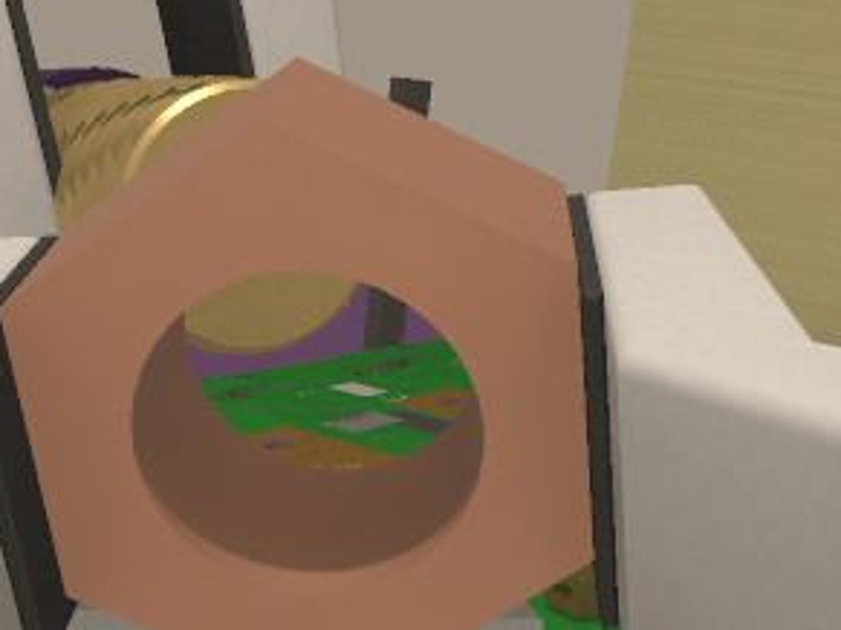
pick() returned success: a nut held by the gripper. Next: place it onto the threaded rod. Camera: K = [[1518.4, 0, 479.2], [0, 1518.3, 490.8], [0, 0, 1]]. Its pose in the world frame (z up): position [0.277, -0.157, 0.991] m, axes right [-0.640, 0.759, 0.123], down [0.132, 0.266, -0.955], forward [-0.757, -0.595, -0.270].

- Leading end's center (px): (334, 334)
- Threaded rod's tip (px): (254, 220)
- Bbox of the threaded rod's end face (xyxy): [128, 88, 371, 346]
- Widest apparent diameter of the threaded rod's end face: 259 px
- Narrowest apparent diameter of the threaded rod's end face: 242 px
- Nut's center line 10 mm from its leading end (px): (320, 392)
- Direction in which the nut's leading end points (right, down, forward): [0.01, -0.45, 0.89]
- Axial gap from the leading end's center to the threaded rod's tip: 9.0 mm
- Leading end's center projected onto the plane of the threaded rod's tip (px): (287, 317)
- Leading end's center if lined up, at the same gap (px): (300, 230)
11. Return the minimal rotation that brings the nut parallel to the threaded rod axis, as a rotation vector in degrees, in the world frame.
[13, -7, 26]
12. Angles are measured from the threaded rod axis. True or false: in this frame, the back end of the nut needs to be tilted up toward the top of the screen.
True
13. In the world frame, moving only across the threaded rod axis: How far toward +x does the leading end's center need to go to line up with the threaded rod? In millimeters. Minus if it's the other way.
2.6
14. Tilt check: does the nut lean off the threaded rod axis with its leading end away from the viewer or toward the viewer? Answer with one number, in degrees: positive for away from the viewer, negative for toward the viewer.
23
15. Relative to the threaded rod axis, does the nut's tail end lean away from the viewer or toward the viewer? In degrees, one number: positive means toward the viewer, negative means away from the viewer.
23
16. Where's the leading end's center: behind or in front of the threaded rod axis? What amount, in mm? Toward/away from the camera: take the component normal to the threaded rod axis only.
4.4 mm behind
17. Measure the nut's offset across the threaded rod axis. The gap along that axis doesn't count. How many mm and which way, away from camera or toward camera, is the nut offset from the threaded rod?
4.4 mm away from the camera.
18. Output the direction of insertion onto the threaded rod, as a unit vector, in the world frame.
[-0.38, -0.92, -0.07]
